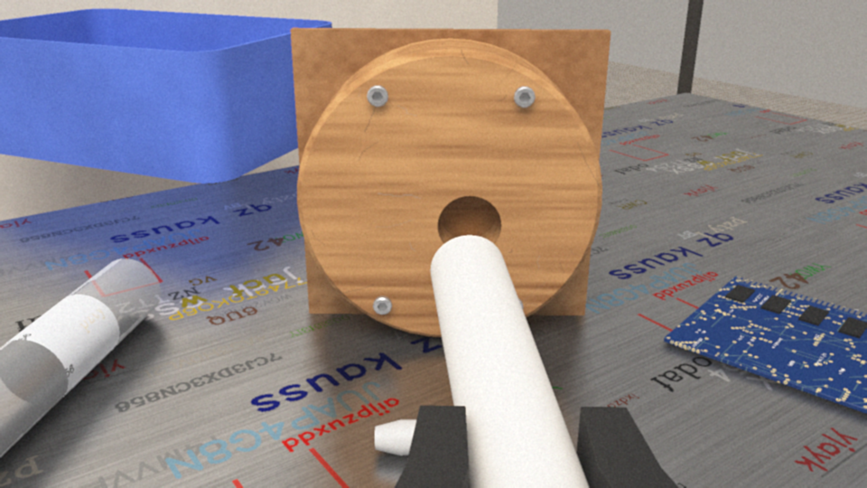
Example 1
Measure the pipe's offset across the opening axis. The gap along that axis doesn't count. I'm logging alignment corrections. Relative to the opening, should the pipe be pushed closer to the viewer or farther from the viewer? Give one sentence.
It should be pushed farther from the viewer.
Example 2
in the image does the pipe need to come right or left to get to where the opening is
right
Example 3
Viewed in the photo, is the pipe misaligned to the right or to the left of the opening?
Left
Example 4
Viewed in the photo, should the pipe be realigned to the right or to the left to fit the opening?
Right
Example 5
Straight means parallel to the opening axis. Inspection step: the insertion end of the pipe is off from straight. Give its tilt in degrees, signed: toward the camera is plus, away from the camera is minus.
3°
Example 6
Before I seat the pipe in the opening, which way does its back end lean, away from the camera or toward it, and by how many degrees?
Away from the camera, by 3 degrees.
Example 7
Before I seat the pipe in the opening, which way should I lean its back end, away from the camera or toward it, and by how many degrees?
Toward the camera, by 3 degrees.
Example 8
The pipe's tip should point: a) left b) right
b
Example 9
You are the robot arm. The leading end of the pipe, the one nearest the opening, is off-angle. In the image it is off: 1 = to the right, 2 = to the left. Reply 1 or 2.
2
